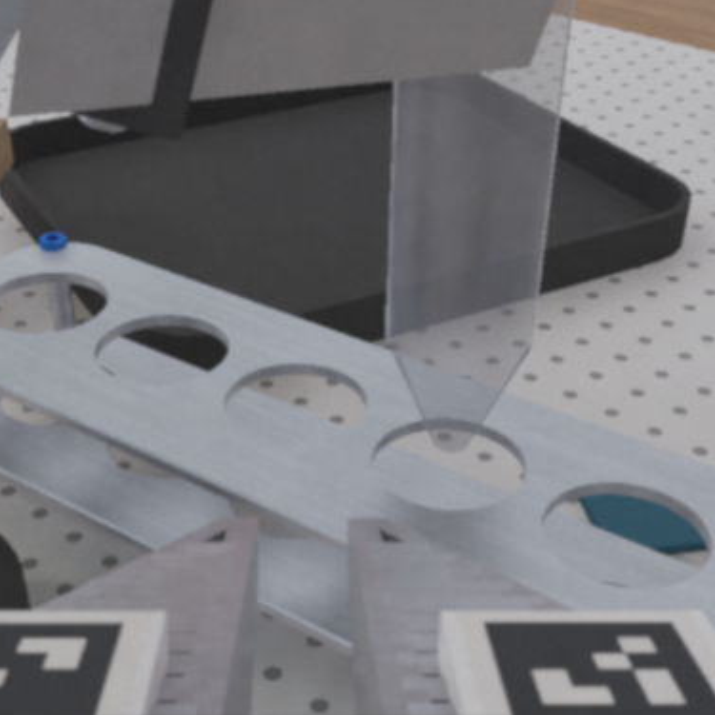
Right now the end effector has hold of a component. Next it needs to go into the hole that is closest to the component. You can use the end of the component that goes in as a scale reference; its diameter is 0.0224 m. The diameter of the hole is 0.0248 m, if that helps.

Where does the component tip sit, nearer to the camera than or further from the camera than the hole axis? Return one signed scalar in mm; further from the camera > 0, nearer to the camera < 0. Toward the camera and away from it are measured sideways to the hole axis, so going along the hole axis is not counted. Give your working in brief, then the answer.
Leading end at [450, 442], hole at [448, 462]
Gap along the axis ≈ 0.2 mm
Pushed straight in, it lands at [450, 443]
Its miss has a component of 18.9 px further from the camera
Scale that way ≈ 3.6 px/mm
Offset = 18.9 / 3.6 = 5.2 mm
So: 5.2
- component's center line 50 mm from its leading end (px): [473, 148]
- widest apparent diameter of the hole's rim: 155 px
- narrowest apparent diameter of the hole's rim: 90 px
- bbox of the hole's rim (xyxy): [371, 418, 526, 510]
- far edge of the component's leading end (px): [451, 432]
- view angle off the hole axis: 54°
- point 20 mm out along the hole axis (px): [457, 354]
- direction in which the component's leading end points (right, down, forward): [0.02, 0.78, 0.62]
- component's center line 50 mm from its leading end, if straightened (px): [475, 146]
